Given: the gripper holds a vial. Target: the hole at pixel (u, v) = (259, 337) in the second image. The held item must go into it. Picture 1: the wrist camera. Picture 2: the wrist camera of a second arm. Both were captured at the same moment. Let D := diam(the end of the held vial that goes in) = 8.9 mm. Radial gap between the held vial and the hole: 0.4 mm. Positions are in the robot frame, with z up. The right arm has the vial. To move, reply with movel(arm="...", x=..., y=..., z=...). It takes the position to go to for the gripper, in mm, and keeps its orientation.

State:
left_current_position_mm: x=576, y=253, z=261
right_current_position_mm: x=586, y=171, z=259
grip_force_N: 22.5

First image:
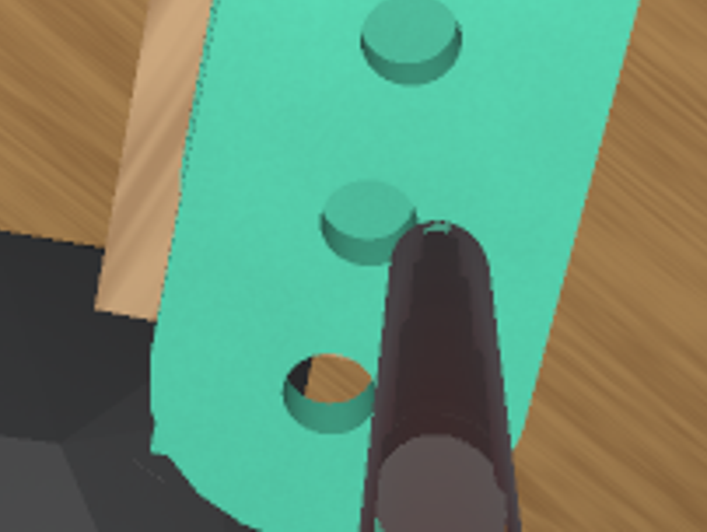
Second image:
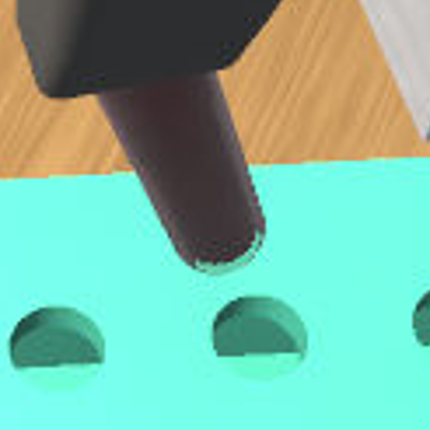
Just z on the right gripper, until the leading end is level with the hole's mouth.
movel(arm="right", x=586, y=171, z=246)
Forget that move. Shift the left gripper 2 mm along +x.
movel(arm="left", x=578, y=253, z=261)
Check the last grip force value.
22.5 N
